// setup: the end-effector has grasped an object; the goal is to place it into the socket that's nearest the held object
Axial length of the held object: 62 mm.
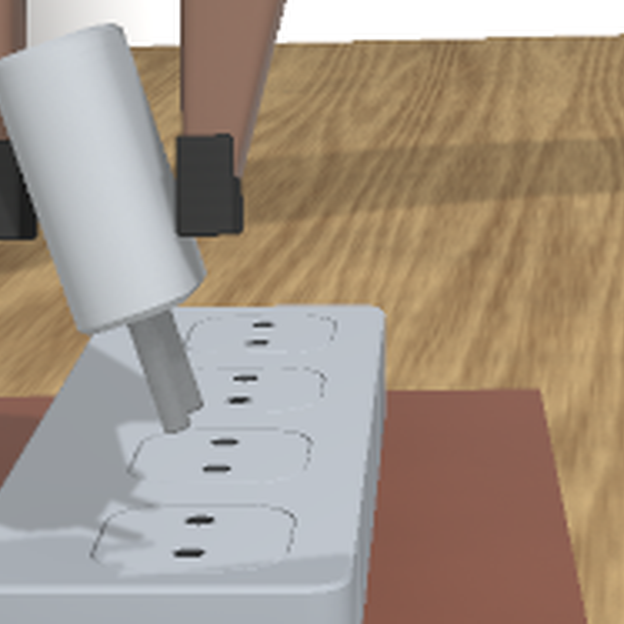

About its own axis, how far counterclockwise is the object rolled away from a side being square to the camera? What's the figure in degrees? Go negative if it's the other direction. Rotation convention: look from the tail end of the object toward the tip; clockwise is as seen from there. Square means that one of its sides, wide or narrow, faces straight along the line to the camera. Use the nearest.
-8.9

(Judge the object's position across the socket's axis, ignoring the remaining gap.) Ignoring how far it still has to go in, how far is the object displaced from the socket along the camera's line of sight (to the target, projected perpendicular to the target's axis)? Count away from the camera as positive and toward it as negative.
-6 mm

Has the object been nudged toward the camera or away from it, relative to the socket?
Toward it

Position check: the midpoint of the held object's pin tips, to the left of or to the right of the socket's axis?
left

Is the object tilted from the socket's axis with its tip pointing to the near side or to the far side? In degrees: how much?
6.6° to the near side

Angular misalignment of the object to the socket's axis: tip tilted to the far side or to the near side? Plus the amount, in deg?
6.6° to the near side

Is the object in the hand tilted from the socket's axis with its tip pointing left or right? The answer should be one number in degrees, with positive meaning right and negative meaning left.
+17.3
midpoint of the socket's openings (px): (194, 536)
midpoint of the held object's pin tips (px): (185, 420)
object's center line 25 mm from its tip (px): (133, 270)
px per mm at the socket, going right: 6.2
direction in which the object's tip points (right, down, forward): [0.34, 0.93, 0.13]
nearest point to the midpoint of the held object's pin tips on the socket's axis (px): (190, 412)
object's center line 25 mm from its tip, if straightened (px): (180, 263)
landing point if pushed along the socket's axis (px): (189, 546)
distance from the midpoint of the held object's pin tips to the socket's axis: 6 mm
